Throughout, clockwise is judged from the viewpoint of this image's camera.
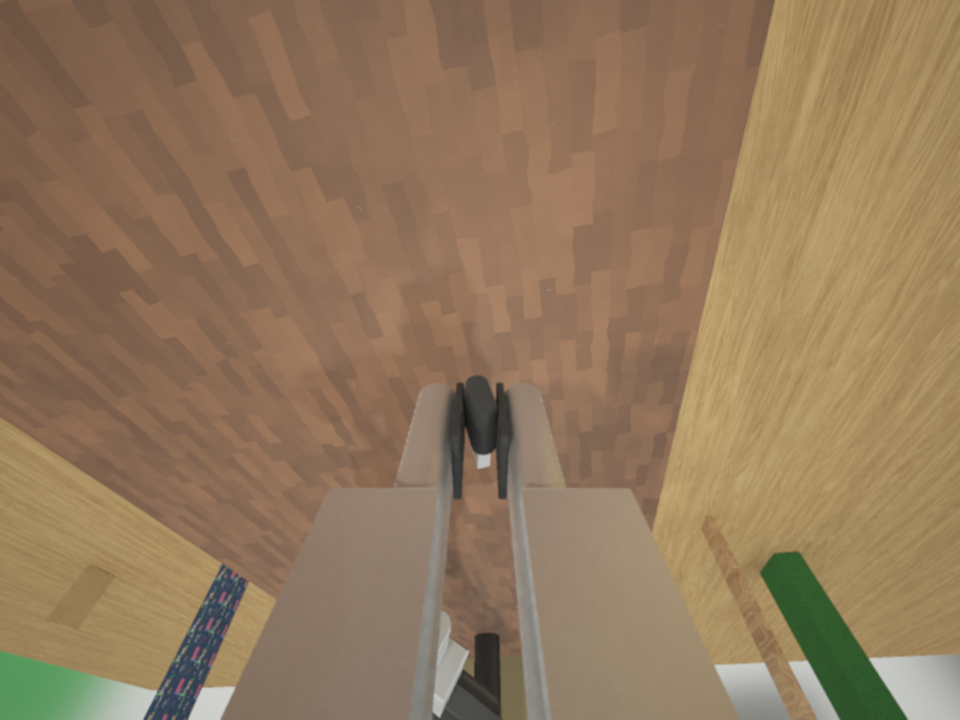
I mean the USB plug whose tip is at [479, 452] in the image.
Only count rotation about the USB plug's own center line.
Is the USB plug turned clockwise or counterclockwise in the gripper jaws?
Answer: counterclockwise
